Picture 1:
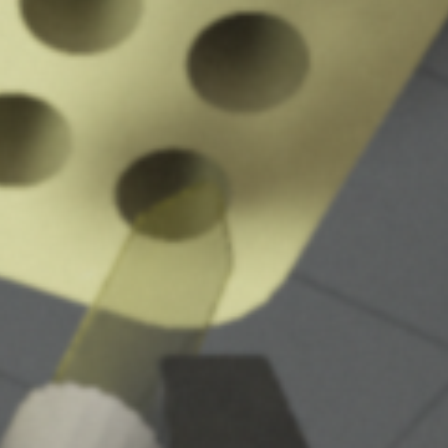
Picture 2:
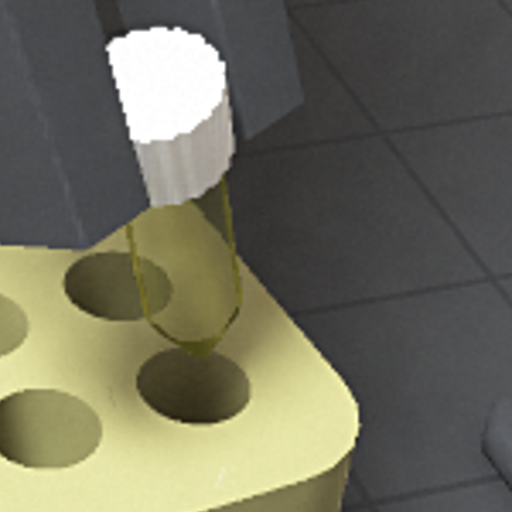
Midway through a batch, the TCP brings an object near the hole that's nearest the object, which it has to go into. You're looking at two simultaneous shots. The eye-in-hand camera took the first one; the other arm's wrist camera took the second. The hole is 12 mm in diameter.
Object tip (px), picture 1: (209, 191)
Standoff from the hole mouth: 1.8 mm
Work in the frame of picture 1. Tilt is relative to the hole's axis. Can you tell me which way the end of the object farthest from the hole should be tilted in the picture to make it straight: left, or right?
Right
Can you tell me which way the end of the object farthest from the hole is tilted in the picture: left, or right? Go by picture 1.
Left
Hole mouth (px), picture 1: (173, 195)
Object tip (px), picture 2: (201, 347)
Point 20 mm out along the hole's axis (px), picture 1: (183, 341)
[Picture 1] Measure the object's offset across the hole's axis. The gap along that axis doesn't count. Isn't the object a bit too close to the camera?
Yes
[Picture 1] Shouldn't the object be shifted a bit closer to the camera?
No
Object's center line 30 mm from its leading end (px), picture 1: (105, 413)
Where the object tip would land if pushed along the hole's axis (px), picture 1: (208, 179)
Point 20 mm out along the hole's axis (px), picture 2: (217, 232)
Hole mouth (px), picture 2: (193, 385)
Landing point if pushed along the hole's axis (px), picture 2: (199, 360)
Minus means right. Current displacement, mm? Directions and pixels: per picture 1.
-3.7 mm
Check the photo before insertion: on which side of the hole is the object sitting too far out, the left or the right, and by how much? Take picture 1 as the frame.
The right, 3.7 mm
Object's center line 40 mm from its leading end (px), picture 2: (155, 104)
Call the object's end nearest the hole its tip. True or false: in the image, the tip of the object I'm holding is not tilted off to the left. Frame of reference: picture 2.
True
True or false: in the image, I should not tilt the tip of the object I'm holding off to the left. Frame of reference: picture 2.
False
